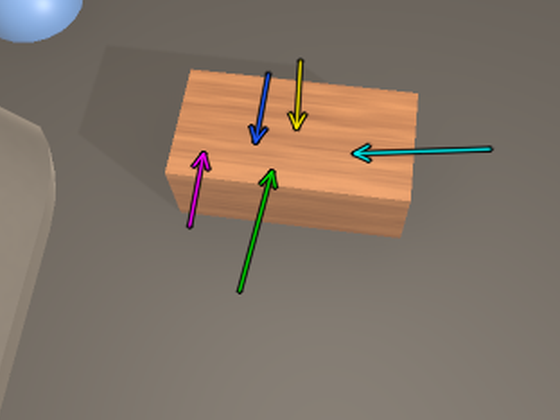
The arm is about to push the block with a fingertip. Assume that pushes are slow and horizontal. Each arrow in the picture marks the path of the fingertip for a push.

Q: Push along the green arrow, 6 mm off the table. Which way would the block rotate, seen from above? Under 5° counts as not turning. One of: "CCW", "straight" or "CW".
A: CW

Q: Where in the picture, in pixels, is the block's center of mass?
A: (296, 154)

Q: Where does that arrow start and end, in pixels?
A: From (239, 291) to (271, 171)
